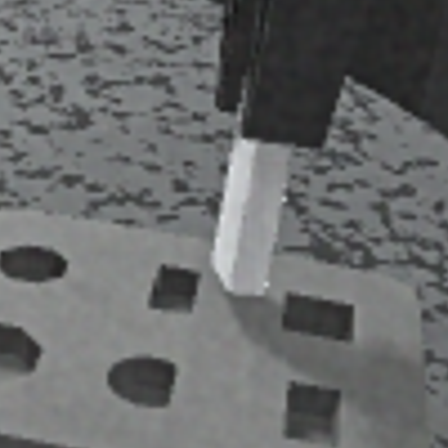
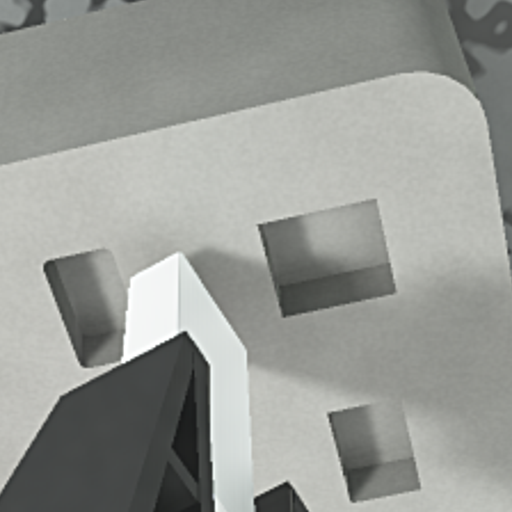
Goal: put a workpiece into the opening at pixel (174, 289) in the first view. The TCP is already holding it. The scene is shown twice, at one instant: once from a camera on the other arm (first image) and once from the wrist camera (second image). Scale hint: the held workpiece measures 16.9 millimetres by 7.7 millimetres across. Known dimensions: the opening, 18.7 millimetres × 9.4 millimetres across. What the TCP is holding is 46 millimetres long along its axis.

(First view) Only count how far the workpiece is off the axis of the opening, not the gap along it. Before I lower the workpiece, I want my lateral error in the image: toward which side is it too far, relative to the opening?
The right.
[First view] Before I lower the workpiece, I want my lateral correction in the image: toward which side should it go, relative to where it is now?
The left.
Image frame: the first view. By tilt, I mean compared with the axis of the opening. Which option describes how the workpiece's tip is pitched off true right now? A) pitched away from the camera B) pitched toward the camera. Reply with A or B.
B
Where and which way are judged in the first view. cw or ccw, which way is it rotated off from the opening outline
ccw
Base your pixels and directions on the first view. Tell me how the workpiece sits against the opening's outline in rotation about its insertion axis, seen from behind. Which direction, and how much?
Counterclockwise, 17 degrees
